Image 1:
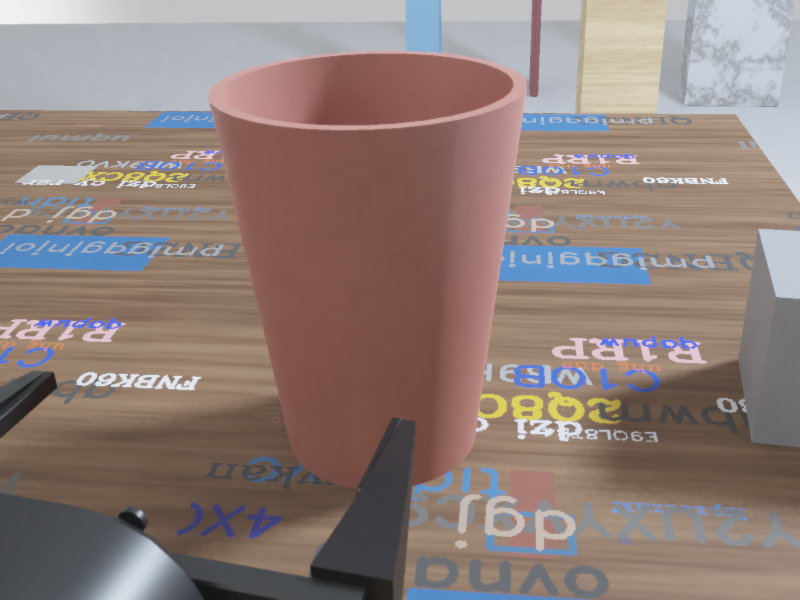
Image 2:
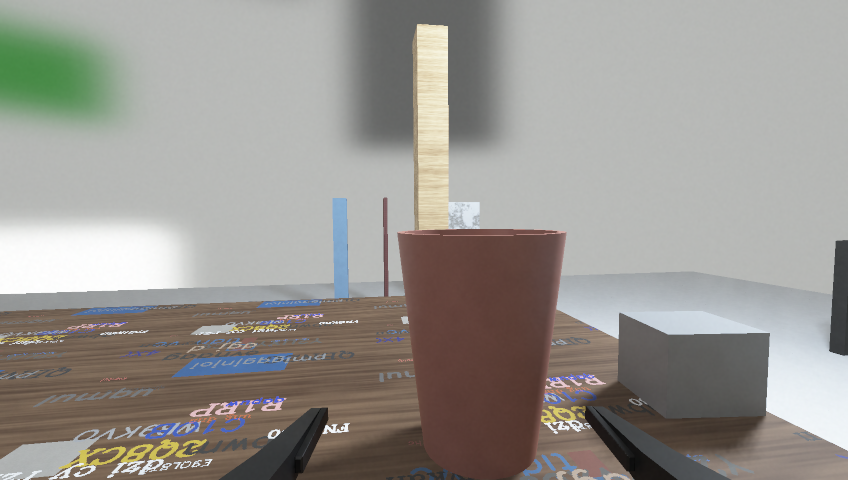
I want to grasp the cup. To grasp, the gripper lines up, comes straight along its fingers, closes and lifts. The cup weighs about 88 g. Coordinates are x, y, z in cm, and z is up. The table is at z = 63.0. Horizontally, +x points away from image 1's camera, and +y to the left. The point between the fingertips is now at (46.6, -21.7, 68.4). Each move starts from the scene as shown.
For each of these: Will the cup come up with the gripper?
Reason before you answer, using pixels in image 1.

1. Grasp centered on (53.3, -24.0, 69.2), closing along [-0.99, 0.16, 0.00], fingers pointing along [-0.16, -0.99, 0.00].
Open fingertips: (291, 321) and (358, 201)
Their height above the table: 6.2 cm
Way in: clear.
The fingers overlap it by 2.3 cm from their tips.
Width at the pads: 6.7 cm
Once gripped, the pads press on it about 20° from head-on.
Weight: about 88 g
Center of mass: (376, 281)
The pads can hold that.
Answer: Yes

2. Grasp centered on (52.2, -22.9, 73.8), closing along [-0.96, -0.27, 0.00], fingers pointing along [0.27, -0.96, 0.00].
Open fingertips: (253, 76) and (305, 161)
Their height above the table: 10.8 cm
Way in: clear.
The fingers overlap it by 1.6 cm from their tips.
They meet a corner or a slope.
That's too steep for friction to hold.
Answer: No
